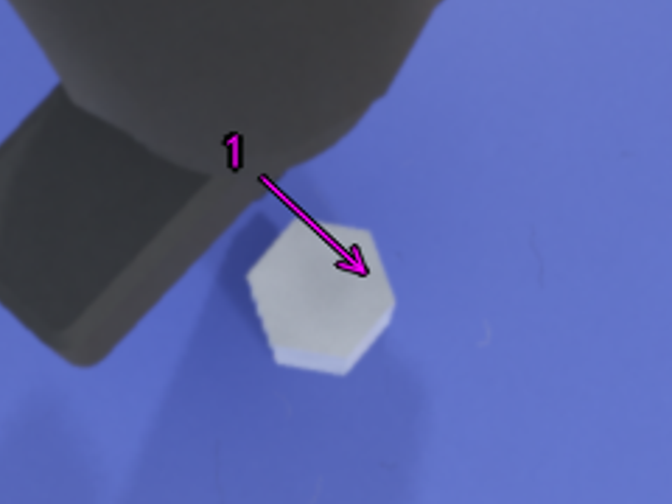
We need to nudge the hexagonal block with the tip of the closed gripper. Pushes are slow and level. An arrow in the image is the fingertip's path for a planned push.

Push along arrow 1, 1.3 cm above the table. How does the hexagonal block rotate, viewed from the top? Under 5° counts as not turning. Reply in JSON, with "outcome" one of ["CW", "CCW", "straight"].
{"outcome": "CW"}
